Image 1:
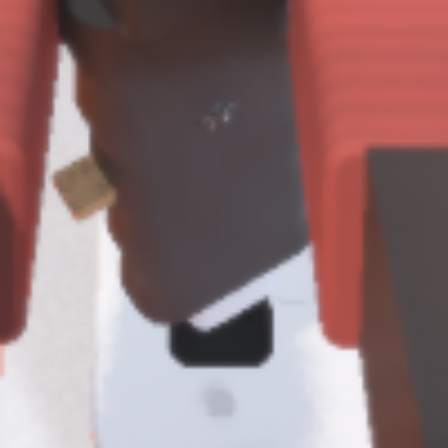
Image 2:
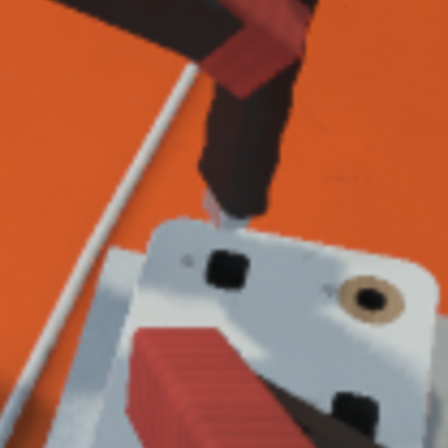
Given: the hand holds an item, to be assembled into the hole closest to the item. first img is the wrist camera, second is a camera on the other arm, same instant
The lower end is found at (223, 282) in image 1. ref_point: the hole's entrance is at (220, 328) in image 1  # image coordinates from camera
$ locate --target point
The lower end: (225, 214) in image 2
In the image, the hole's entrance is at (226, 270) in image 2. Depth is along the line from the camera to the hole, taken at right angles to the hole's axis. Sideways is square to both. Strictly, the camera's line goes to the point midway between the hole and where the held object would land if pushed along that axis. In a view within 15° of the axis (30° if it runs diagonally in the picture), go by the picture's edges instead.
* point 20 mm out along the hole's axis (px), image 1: (226, 202)
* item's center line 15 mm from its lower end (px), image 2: (243, 130)
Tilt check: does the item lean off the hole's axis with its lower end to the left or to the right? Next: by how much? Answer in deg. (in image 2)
0 degrees
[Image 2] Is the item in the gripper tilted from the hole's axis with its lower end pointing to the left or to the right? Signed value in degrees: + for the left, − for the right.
0
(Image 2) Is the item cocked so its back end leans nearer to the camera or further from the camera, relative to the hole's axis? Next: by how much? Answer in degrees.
further, 5 degrees
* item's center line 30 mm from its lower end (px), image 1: (185, 55)
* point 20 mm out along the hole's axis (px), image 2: (247, 173)
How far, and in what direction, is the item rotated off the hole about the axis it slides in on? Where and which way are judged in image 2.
31 degrees counterclockwise
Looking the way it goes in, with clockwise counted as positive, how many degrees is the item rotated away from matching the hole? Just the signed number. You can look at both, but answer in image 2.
-31
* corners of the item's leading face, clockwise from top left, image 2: (200, 202), (233, 196), (252, 227), (217, 233)
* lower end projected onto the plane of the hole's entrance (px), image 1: (220, 350)
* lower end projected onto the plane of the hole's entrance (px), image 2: (215, 267)
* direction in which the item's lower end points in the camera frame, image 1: [0.10, 0.61, 0.78]
